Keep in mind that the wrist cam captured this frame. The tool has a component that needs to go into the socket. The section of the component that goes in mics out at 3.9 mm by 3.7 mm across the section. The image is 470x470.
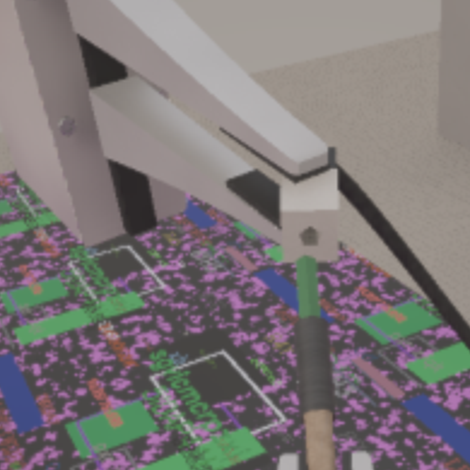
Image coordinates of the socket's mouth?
[310, 237]
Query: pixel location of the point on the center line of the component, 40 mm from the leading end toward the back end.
[321, 458]
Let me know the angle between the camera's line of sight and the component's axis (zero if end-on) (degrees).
54°
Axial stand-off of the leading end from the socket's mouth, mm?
5.0 mm
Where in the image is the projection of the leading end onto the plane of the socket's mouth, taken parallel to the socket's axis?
[305, 245]
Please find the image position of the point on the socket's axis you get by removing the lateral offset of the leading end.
[310, 252]
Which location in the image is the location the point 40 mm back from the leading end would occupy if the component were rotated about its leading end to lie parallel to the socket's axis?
[306, 411]
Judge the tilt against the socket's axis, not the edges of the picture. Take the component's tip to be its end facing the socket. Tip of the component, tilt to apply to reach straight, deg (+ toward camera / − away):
-20°
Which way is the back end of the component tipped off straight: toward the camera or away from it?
The back end is tipped away from the camera.
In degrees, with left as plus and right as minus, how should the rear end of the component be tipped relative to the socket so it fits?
+4°
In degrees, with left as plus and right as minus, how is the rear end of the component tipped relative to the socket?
-4°
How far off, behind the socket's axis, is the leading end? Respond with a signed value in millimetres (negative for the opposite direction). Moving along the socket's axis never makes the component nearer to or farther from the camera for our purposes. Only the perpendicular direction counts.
1.9
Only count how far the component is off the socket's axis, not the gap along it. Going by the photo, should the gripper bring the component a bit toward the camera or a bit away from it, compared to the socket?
A bit toward the camera, 1.9 mm.
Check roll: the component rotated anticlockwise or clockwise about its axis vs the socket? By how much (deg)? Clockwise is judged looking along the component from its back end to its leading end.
Hard to tell from this view: probably between 16° clockwise and 15° anticlockwise. I'd look again from closer, or from another side.
